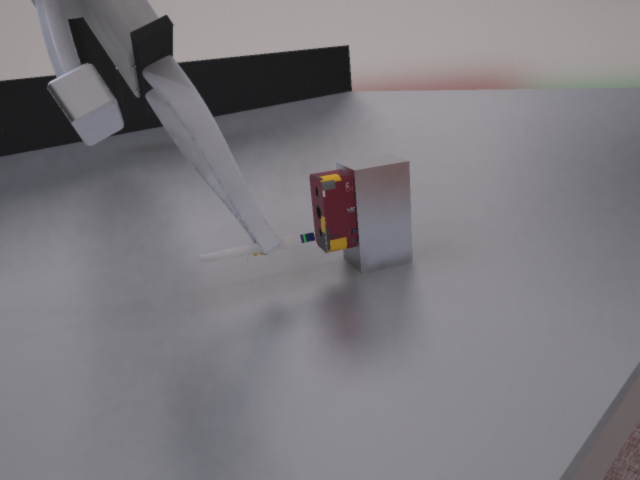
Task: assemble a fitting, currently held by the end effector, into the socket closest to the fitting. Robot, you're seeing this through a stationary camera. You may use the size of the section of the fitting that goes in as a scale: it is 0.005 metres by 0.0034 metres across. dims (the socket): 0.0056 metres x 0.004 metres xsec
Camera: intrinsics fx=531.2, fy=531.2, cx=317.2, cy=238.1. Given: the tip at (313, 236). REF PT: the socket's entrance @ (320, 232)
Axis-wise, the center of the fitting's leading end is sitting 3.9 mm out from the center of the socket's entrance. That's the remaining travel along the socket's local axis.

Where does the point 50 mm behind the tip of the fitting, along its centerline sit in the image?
(230, 253)

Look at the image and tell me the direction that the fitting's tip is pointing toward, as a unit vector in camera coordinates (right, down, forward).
[0.94, -0.19, 0.28]

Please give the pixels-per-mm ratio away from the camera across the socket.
0.5

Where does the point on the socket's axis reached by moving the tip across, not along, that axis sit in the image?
(314, 233)

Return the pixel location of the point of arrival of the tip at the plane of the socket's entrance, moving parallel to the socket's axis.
(320, 235)

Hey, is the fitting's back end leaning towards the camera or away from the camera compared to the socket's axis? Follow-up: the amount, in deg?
Towards, 0.1 deg

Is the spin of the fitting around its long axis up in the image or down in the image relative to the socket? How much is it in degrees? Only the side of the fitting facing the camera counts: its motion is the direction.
Can't tell exactly from this view: probably between 50.0 deg up and 5.0 deg down. A closer look or another angle would help.

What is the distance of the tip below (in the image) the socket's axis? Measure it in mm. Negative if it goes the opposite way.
1.6

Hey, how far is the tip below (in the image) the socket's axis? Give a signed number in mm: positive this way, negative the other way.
1.6
